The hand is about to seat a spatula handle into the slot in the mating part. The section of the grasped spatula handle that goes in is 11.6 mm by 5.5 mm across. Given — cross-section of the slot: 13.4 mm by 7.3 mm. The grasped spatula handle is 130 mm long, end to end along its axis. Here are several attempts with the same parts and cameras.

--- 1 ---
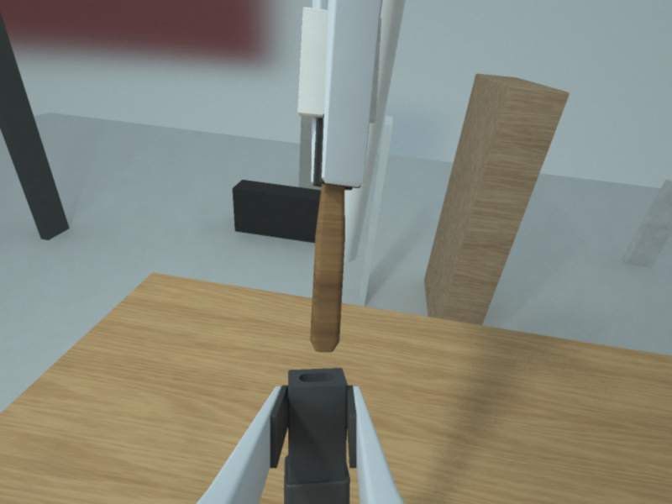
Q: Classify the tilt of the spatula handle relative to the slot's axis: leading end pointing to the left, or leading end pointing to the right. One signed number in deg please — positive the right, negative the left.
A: -3
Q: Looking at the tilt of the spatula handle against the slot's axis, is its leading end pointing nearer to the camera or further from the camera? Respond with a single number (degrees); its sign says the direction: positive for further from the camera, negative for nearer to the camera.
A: -4
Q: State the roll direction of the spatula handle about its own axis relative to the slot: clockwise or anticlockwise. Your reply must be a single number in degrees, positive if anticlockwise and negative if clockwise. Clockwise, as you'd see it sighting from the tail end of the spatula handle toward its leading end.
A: +1
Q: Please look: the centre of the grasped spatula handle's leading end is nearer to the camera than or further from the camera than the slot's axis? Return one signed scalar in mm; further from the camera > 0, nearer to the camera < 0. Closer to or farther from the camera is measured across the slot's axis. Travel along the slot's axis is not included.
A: +5
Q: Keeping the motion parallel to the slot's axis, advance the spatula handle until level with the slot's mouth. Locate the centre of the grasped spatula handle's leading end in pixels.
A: (324, 371)
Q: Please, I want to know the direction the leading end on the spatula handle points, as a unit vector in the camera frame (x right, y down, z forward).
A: [-0.05, 1.00, 0.02]

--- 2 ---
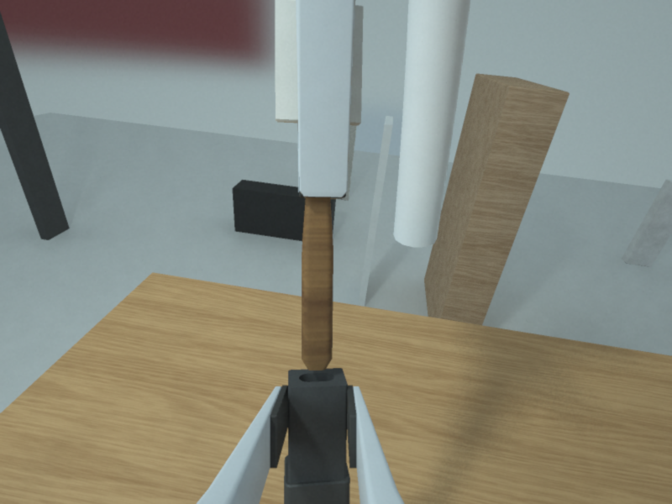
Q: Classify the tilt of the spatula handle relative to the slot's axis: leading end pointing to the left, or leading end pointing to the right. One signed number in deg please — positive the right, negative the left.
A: 0
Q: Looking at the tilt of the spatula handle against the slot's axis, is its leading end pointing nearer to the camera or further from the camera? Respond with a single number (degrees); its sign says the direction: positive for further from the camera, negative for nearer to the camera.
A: 0
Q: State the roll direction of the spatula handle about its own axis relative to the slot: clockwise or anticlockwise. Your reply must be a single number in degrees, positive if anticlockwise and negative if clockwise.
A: 0
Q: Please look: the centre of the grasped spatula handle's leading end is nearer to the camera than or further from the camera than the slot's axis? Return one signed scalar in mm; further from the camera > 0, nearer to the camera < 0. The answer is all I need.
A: 0
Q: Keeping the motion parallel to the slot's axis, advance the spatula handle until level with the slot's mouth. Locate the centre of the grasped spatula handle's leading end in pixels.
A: (316, 377)
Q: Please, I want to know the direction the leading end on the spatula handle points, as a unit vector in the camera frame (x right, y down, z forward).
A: [-0.01, 1.00, 0.10]

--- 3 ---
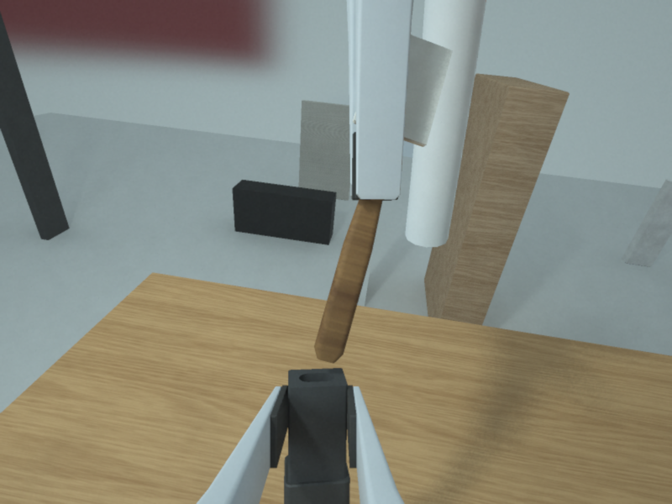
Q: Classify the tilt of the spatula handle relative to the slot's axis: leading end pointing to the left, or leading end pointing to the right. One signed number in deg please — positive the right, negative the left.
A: -15
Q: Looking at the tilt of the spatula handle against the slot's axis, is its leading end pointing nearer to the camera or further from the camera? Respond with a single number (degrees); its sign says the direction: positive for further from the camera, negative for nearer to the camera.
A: -7
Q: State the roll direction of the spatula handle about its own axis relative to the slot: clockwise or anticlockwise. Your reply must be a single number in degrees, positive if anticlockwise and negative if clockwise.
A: 0
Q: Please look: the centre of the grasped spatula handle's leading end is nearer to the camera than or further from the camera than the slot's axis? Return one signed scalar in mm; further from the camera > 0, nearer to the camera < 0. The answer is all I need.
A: +1
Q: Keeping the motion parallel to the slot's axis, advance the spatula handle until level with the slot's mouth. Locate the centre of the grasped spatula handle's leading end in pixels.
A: (325, 376)
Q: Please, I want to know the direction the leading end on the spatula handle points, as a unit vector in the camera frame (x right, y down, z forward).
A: [-0.27, 0.96, -0.04]

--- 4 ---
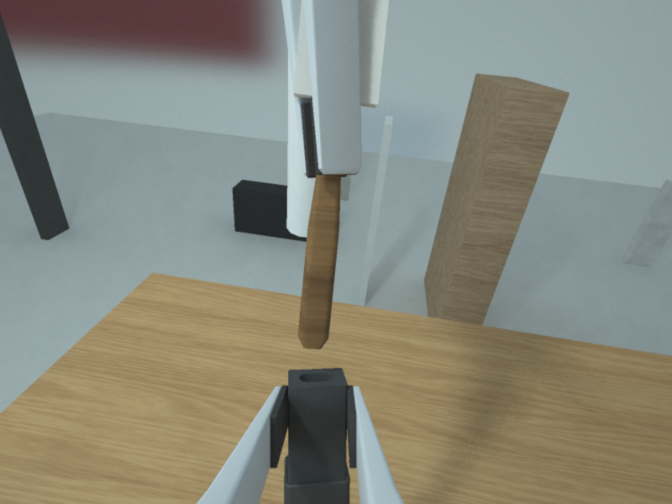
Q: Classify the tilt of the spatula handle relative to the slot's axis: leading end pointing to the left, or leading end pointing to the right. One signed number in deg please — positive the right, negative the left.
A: -5
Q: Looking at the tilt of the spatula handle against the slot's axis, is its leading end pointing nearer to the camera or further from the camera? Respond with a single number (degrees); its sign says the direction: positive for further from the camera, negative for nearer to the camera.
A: -1
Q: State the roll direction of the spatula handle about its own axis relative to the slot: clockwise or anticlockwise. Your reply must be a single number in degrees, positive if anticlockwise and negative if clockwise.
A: -1
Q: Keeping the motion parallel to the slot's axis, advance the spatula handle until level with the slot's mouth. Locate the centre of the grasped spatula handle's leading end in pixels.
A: (312, 377)
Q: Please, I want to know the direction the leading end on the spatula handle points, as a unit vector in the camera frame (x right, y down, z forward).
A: [-0.10, 0.99, 0.08]

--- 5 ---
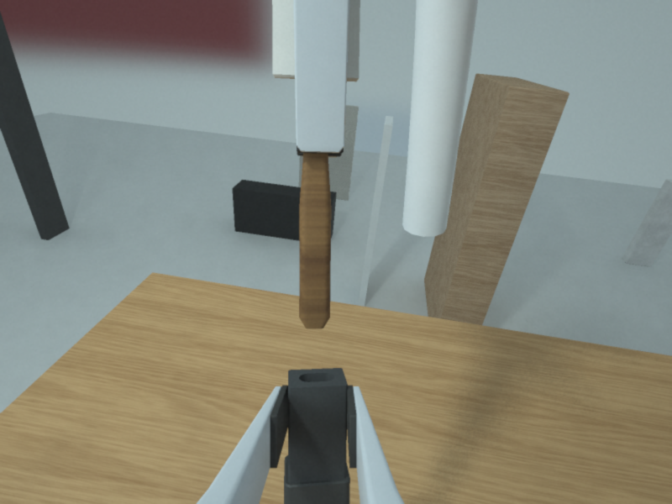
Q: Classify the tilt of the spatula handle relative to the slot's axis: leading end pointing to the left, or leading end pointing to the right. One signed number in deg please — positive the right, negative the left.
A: 0
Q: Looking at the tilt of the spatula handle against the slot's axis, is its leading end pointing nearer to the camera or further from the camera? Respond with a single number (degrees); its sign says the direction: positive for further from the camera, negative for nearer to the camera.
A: 0
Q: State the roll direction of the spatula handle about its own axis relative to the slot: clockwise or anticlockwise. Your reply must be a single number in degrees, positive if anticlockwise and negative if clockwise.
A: -2
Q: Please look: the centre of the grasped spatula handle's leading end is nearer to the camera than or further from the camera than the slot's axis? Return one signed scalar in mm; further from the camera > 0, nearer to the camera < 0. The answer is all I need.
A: +1
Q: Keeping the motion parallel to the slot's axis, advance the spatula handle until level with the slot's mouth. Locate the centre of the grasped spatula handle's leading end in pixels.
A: (314, 375)
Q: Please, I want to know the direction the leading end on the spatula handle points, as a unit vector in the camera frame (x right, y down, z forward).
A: [-0.01, 1.00, 0.10]

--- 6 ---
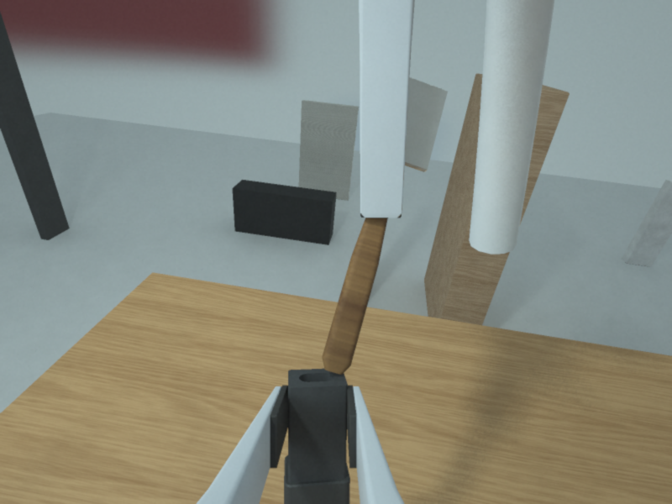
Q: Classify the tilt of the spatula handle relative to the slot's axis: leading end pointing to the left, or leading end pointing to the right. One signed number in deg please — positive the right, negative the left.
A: -16
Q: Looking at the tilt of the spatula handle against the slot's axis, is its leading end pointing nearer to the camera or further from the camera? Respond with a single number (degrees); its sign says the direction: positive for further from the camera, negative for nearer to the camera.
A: -16
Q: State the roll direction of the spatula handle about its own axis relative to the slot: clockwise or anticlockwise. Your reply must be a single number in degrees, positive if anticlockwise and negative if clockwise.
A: -1
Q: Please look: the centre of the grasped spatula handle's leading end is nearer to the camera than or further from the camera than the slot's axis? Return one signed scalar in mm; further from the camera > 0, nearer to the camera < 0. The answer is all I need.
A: +1
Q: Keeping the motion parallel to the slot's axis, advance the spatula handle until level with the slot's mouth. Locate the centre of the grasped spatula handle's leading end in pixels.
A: (333, 376)
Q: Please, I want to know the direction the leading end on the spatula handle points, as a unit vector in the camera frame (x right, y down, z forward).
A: [-0.28, 0.94, -0.18]

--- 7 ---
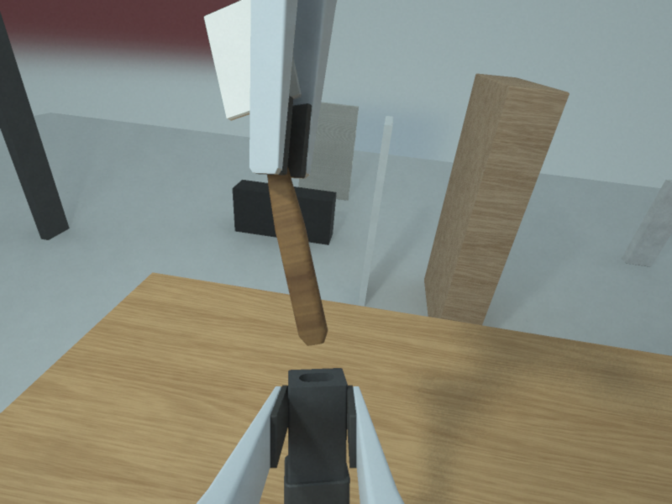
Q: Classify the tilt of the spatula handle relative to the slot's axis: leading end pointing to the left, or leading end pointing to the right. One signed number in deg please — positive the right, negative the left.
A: +13
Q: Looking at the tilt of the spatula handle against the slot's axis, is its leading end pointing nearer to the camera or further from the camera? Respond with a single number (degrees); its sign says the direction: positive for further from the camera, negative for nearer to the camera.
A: -5
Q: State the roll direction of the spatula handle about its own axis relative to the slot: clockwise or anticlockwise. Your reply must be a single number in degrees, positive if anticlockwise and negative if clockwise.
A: -21
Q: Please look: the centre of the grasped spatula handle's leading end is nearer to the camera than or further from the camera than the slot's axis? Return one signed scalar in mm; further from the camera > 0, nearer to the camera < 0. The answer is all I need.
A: +1
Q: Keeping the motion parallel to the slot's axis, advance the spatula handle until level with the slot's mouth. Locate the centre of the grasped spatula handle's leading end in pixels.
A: (315, 376)
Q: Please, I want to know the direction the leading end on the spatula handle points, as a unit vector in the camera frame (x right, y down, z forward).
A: [0.21, 0.98, 0.02]

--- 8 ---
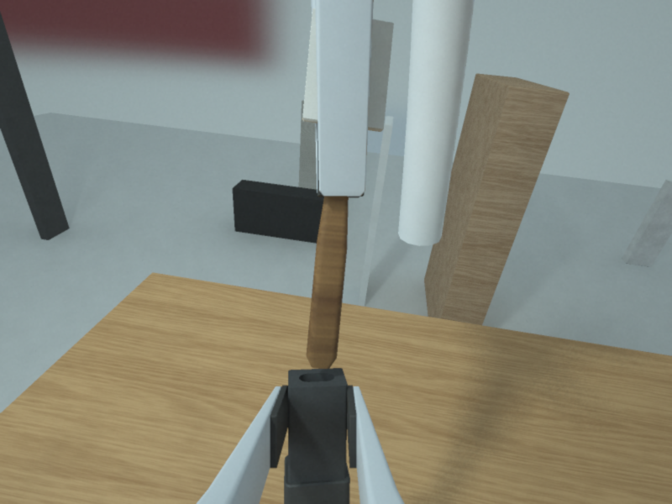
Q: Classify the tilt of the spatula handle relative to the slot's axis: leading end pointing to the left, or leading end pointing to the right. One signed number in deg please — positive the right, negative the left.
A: -5
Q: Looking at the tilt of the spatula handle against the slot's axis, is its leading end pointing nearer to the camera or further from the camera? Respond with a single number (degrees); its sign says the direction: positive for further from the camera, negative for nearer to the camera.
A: -4
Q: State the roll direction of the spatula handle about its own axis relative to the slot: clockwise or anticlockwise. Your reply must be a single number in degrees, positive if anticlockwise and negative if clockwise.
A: +1
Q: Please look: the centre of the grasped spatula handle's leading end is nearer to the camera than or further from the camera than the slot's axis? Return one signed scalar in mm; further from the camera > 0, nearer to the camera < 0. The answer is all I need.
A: -1
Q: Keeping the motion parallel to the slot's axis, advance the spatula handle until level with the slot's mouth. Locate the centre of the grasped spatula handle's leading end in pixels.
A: (320, 378)
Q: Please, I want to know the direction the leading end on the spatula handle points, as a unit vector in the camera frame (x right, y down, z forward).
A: [-0.09, 1.00, 0.02]
